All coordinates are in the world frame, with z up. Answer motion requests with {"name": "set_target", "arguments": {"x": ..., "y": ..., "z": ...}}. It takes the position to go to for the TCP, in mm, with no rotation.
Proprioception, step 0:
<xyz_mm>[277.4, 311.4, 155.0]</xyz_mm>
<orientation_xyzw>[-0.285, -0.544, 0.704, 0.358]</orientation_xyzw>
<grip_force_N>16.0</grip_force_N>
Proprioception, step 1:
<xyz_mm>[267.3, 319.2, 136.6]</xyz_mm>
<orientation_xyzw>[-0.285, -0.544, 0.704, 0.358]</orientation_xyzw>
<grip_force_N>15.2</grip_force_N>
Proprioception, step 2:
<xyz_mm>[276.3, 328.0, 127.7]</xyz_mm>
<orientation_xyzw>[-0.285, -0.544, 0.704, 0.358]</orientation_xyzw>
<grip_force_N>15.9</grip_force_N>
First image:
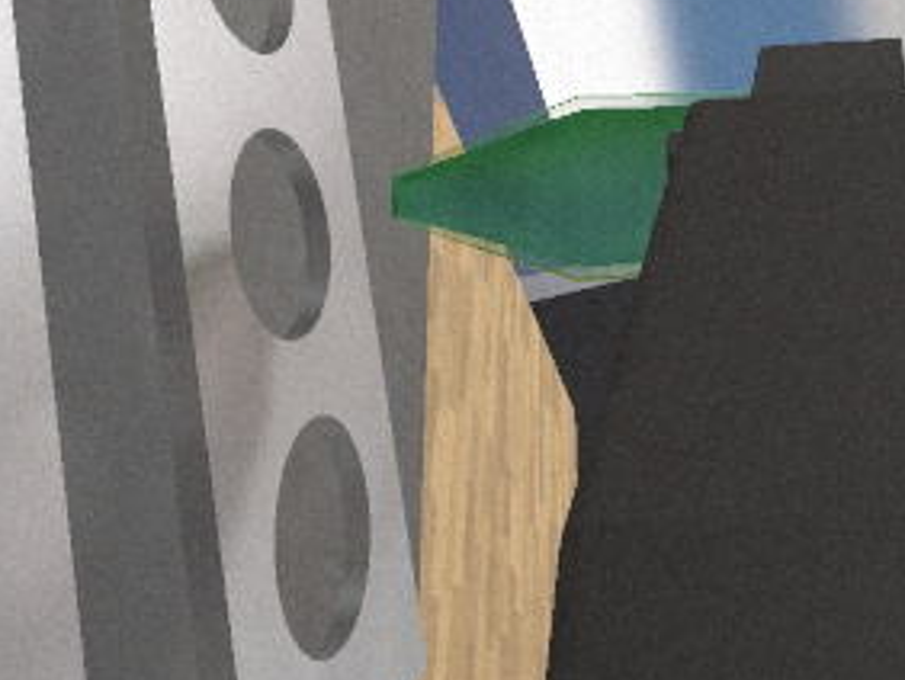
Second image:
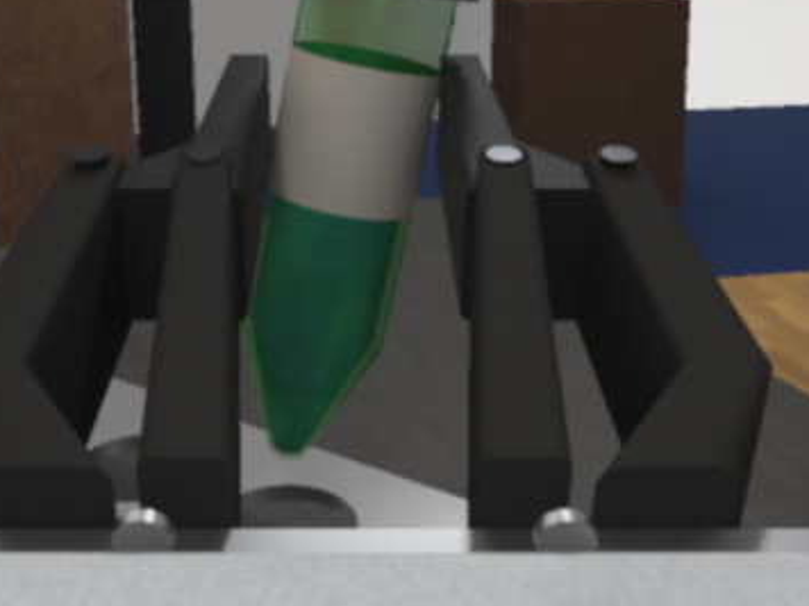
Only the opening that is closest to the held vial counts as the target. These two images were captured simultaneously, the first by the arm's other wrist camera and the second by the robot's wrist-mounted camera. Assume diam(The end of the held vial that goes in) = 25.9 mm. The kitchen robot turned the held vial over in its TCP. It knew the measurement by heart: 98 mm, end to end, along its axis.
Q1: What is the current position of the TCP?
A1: [276.3, 328.0, 127.7]
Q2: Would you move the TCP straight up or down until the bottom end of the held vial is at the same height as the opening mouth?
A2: {"name": "set_target", "arguments": {"x": 276.3, "y": 328.0, "z": 115.3}}
